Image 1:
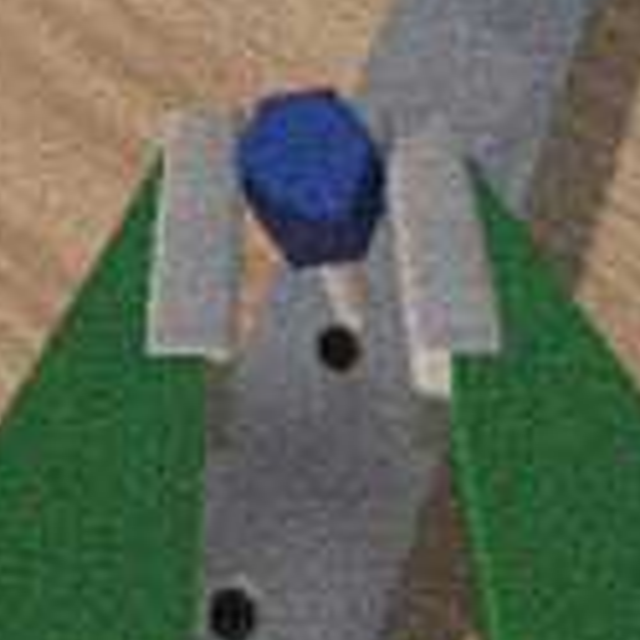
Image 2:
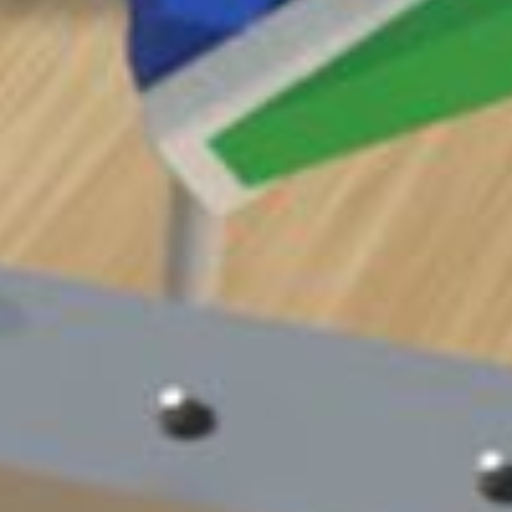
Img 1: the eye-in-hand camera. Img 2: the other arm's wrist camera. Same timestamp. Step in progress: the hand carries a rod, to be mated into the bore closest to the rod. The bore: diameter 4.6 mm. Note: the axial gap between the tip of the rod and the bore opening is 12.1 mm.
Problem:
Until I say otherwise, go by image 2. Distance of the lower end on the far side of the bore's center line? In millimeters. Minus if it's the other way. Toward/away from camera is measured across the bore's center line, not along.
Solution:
1.3
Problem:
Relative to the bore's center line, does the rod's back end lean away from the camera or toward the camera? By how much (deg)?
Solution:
Toward, 9 deg
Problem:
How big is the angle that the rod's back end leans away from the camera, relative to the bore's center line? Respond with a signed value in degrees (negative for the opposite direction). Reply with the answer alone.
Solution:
-9
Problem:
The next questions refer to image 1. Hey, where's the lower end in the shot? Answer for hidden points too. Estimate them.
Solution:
[355, 301]
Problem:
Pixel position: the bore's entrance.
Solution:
[338, 345]
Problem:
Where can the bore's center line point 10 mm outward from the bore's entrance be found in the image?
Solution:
[341, 310]
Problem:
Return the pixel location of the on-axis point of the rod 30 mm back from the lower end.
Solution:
[309, 170]
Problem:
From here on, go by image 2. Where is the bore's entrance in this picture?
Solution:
[187, 415]
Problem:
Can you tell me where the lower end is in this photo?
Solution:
[188, 288]
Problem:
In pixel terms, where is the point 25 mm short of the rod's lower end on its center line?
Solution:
[210, 58]
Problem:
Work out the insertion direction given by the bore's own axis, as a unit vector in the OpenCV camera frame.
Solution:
[-0.06, 0.67, 0.74]
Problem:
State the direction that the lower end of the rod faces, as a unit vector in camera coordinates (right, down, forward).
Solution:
[-0.09, 0.54, 0.83]
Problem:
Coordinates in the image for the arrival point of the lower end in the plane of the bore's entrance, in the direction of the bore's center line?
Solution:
[182, 403]
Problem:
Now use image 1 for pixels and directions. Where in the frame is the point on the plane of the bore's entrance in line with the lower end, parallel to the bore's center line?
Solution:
[351, 344]
